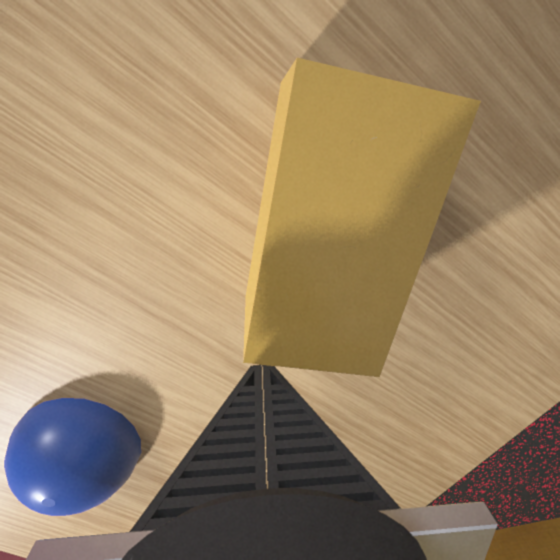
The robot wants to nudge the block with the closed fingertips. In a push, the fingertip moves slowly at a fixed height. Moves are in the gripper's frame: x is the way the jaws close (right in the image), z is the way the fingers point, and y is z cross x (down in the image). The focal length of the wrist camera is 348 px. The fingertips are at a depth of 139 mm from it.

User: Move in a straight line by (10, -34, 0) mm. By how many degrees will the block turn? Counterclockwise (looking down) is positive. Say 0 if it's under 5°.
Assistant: 0

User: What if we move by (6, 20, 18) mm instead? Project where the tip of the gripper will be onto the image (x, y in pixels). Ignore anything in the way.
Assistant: (275, 389)

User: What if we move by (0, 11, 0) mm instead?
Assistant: (263, 403)

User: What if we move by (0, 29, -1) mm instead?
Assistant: (265, 436)

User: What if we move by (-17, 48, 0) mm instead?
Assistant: (228, 468)
